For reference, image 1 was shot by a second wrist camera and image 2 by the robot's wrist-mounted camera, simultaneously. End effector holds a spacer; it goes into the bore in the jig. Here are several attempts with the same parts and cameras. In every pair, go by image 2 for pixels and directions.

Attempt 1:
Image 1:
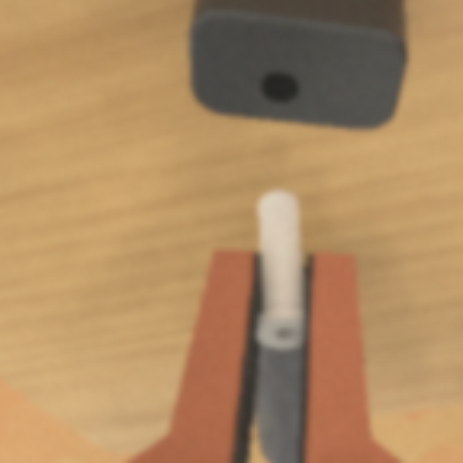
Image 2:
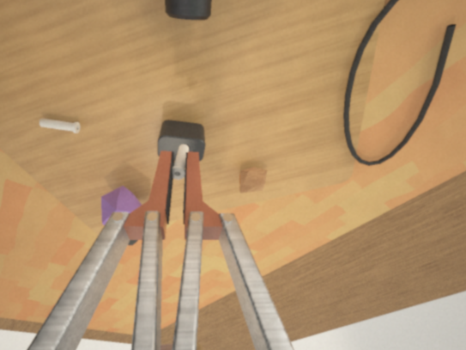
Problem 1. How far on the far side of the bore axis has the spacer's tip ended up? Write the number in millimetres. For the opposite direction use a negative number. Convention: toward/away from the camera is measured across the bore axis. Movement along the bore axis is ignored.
-11.6
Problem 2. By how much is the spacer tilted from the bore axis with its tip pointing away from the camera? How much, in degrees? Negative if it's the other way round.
0
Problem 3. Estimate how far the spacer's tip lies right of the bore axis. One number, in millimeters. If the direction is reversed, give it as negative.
-0.9
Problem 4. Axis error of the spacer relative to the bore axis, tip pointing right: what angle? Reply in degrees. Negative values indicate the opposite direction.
6
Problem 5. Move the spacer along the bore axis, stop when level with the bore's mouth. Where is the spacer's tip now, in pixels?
[184, 135]

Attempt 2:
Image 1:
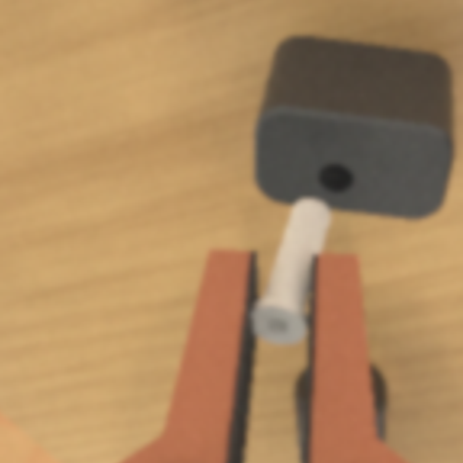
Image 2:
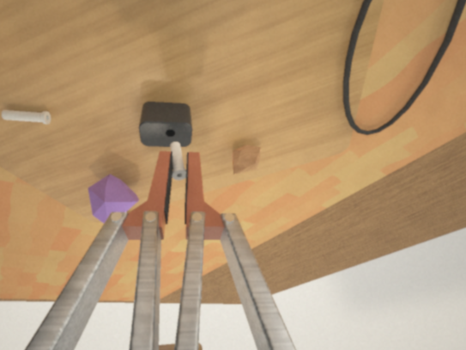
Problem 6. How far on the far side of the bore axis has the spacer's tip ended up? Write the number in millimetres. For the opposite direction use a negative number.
1.1
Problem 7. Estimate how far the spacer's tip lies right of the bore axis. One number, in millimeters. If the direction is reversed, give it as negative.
3.4
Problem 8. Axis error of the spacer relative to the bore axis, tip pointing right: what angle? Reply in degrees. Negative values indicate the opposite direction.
-5
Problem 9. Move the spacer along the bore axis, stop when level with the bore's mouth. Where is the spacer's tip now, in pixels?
[175, 134]
